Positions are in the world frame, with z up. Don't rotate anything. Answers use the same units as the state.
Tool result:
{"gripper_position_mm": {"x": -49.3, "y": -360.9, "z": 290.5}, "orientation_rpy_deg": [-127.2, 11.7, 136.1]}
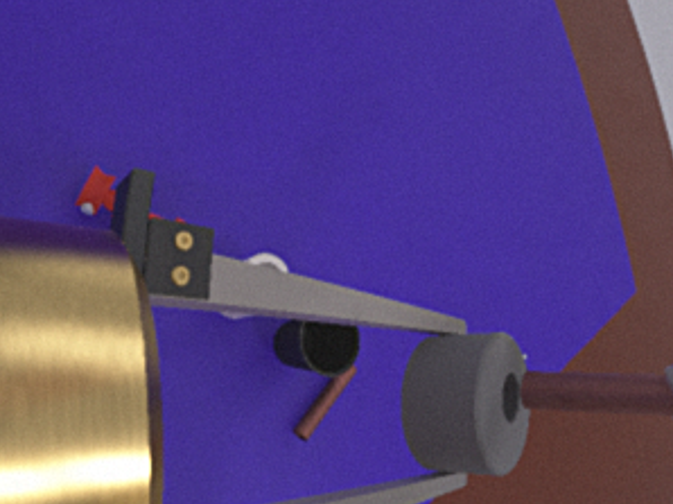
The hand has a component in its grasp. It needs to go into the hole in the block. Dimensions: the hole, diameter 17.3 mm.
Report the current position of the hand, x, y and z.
{"x": -49.3, "y": -360.9, "z": 290.5}
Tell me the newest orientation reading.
[-127.2, 11.7, 136.1]
